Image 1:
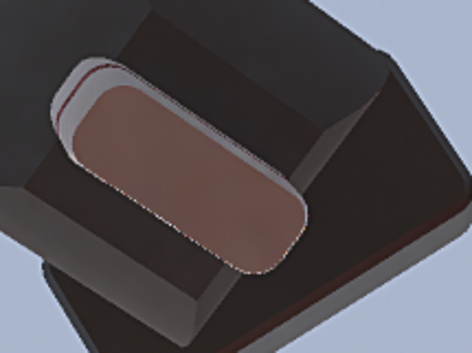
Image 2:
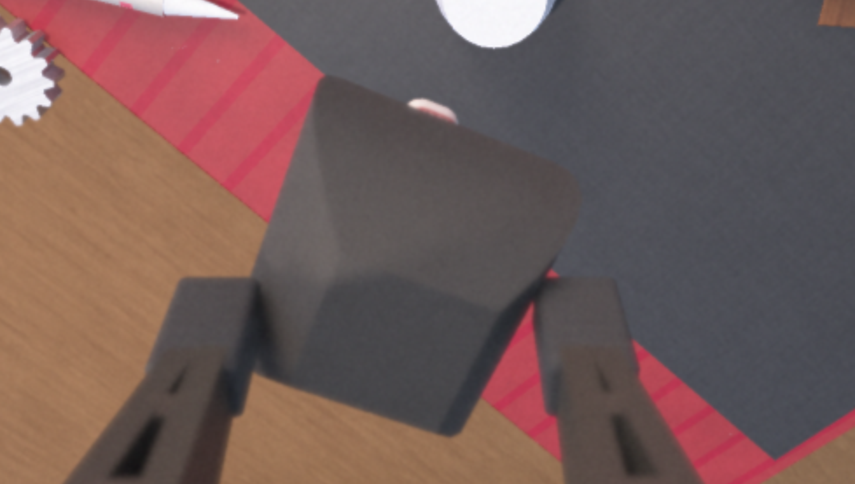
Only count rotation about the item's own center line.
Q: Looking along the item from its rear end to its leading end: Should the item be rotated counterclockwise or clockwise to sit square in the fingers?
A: counterclockwise
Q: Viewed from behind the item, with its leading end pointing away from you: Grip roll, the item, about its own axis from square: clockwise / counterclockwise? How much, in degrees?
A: 22 degrees clockwise
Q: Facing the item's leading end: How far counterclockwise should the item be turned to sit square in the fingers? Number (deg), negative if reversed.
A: -22
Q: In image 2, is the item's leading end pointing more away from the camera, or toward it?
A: away
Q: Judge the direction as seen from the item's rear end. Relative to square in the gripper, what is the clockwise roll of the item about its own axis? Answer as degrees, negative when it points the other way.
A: 22
